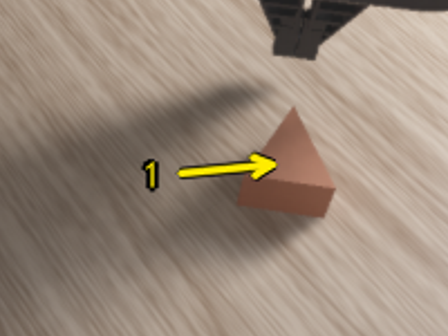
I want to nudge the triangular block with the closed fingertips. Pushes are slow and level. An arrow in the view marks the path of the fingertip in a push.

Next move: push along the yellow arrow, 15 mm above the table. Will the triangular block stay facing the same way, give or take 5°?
No
